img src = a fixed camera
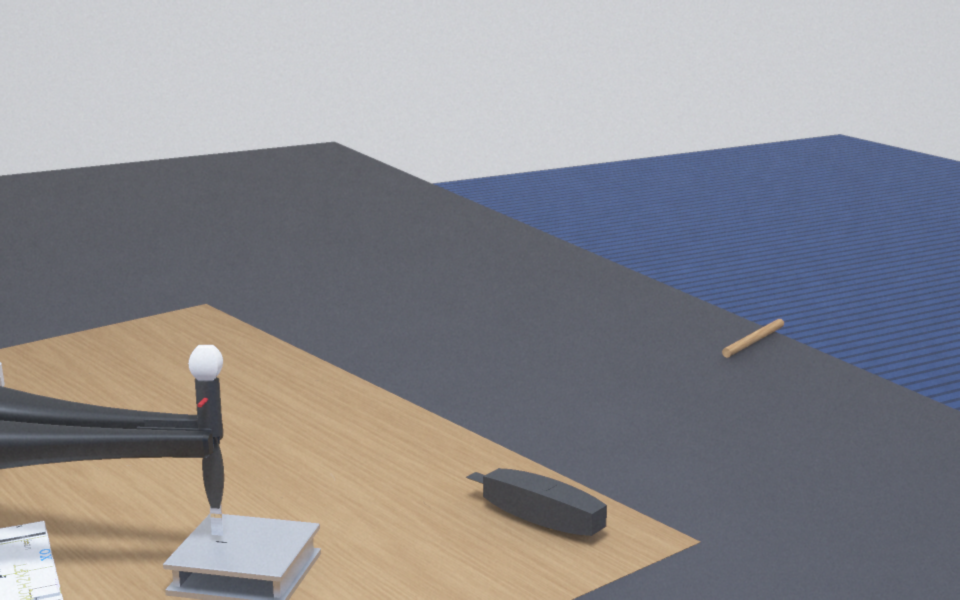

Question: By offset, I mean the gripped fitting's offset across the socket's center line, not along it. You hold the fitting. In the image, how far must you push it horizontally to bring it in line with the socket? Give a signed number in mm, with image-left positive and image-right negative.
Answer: -1 mm

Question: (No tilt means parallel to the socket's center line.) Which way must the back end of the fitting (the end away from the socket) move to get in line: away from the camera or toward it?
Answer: Toward it

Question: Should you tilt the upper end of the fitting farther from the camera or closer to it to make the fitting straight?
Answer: closer

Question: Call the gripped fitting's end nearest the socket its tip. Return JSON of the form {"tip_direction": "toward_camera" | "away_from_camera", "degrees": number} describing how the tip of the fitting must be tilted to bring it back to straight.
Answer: {"tip_direction": "away_from_camera", "degrees": 3}
